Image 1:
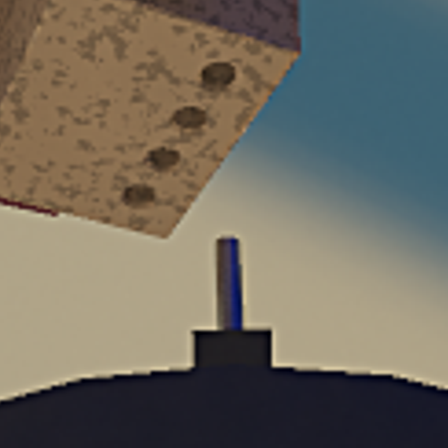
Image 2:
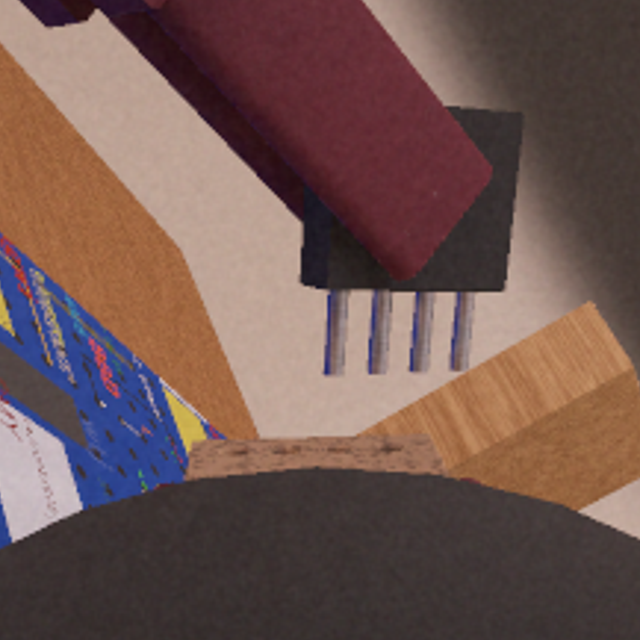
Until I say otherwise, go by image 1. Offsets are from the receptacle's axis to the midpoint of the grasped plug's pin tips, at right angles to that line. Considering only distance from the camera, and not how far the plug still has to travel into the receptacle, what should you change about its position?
Move it closer to the camera
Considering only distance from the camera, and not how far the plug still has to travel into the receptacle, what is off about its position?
It is too far from the camera
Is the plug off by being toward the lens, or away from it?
Away from the lens, 19.0 mm.
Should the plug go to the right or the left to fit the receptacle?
It should go to the left.
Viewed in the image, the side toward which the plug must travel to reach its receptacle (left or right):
Left
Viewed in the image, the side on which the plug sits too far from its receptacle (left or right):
Right
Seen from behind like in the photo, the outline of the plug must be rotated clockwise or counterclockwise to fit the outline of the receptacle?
clockwise
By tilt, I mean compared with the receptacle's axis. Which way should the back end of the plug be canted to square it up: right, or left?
It should be canted left.
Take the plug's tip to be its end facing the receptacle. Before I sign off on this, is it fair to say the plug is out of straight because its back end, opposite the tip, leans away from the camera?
Yes
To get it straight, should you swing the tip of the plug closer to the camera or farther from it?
farther
